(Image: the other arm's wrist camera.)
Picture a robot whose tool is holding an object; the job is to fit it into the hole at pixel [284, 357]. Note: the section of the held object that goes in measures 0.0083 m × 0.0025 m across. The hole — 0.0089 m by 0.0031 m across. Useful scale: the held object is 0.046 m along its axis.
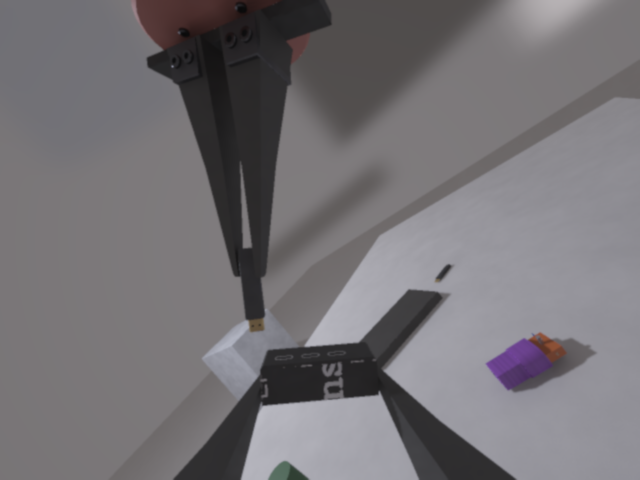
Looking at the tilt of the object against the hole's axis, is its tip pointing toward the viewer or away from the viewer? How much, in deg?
toward, 2°
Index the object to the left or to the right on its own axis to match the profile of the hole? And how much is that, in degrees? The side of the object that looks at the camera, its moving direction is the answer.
Can't tell exactly from this view: somewhere between 10° left and 20° right. I'd look again from closer, or from another side.
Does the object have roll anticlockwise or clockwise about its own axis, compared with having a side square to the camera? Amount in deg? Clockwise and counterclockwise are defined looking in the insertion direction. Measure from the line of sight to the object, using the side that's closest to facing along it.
Can't tell exactly from this view: probably between 36° clockwise and 6° clockwise. I'd look again from closer, or from another side.
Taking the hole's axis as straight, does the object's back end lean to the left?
yes
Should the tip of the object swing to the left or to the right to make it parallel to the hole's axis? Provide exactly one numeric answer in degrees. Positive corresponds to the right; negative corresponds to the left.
-3
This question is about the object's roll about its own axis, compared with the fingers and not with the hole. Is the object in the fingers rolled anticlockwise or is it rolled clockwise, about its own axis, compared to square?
anticlockwise
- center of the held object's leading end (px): (257, 331)
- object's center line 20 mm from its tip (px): (252, 294)
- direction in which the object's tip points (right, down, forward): [0.12, 0.99, -0.03]
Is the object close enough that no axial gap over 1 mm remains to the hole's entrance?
no
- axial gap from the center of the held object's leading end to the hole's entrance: 16.8 mm
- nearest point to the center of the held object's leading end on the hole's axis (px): (282, 327)
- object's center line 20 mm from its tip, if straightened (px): (255, 294)
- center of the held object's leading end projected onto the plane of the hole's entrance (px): (259, 361)
